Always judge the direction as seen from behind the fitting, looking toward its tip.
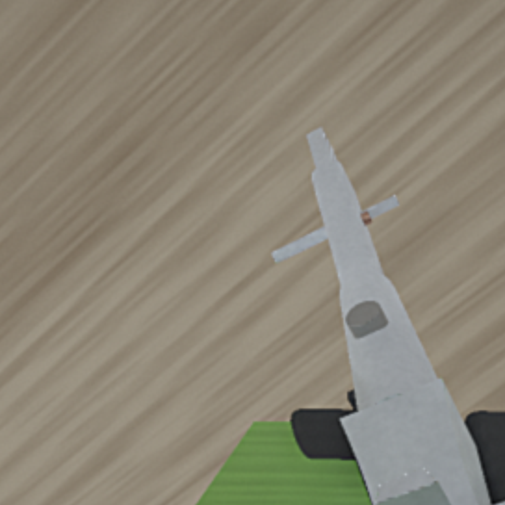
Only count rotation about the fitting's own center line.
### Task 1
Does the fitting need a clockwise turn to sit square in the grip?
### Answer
yes
